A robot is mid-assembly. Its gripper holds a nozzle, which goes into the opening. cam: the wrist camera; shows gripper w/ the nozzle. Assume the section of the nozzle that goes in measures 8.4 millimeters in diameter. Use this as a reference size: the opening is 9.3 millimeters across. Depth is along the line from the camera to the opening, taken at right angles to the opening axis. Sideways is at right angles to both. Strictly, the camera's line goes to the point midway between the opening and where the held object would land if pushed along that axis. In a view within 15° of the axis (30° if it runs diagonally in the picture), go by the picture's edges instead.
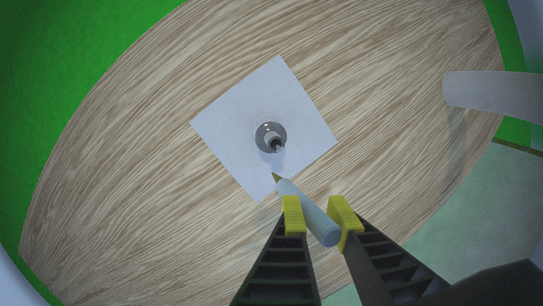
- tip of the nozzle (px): (272, 172)
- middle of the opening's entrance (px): (276, 144)
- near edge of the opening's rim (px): (273, 139)
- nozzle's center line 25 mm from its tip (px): (282, 183)
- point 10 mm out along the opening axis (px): (278, 147)
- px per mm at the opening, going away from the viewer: 1.2
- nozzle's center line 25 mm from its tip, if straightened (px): (277, 185)
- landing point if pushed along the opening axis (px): (272, 172)
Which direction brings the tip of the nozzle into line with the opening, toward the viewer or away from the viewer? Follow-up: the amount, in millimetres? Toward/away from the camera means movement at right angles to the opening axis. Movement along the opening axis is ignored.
toward, 19 mm
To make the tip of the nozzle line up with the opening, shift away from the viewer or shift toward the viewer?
toward
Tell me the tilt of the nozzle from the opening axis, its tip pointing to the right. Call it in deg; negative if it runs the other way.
-8
